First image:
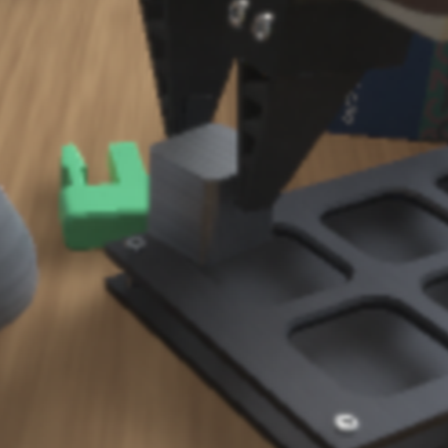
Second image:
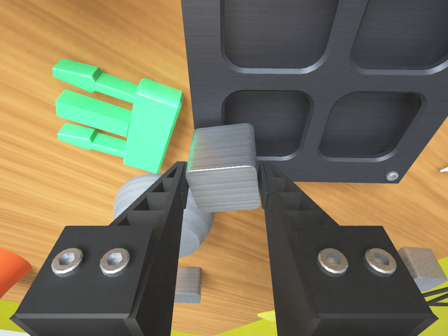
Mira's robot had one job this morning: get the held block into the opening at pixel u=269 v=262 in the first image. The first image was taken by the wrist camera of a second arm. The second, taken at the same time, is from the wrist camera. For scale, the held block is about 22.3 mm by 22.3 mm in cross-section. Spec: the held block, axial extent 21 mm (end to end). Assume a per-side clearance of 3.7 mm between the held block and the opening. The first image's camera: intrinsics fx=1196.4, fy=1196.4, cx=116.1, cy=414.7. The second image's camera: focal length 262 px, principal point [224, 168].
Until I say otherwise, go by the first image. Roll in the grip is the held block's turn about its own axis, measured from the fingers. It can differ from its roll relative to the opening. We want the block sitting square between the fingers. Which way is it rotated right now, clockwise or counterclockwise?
Right now it's rotated counterclockwise, by 9°.
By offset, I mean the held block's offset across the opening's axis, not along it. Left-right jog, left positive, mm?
-14.5 mm
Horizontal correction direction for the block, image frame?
right
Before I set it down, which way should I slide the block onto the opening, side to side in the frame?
Right
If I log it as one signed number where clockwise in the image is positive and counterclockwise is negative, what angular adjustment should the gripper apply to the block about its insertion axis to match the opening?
9°
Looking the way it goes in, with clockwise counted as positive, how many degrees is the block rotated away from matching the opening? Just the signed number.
-9
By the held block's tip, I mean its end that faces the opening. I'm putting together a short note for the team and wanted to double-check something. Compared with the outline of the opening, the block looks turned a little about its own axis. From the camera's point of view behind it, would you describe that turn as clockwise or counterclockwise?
Counterclockwise
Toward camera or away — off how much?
6.6 mm away from the camera.
